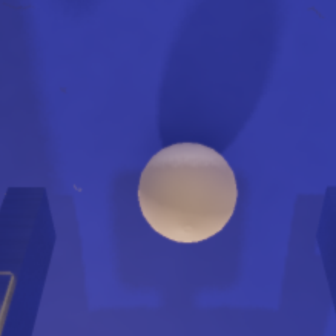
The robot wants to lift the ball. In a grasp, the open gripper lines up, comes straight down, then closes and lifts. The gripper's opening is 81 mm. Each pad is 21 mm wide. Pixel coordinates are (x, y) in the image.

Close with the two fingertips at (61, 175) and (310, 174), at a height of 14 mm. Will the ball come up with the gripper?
Yes.
